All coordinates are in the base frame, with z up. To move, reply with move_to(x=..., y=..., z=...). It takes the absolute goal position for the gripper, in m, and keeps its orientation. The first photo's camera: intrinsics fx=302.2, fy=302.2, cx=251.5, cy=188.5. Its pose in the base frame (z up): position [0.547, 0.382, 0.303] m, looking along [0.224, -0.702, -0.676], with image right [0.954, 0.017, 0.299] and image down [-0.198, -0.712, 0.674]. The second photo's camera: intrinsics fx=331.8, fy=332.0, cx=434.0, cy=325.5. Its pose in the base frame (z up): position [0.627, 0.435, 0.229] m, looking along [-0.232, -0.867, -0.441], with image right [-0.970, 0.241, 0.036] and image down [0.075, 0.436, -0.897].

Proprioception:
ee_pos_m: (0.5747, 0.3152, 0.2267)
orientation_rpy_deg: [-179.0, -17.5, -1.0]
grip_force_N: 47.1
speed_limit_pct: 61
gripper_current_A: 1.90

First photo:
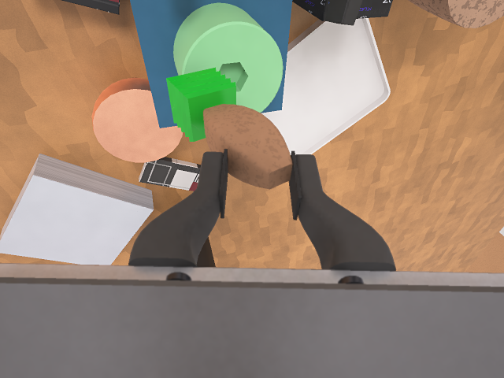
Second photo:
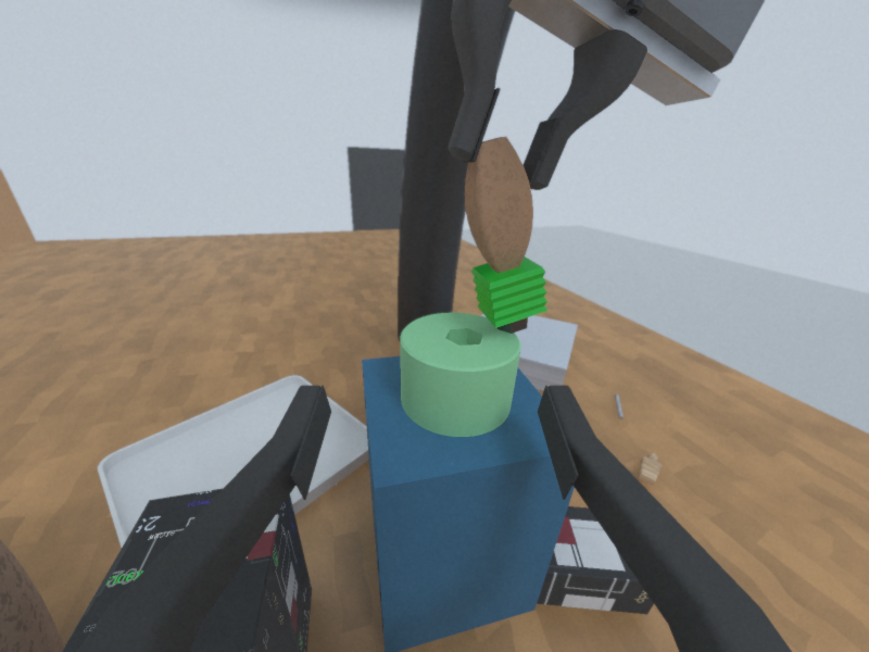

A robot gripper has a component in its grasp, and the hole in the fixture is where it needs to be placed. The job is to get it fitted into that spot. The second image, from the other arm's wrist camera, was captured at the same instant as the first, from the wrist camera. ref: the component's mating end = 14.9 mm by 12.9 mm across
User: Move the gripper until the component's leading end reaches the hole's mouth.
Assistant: move_to(x=0.5974, y=0.3161, z=0.2233)
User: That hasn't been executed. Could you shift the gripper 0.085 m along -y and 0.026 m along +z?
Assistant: move_to(x=0.5747, y=0.2302, z=0.2527)
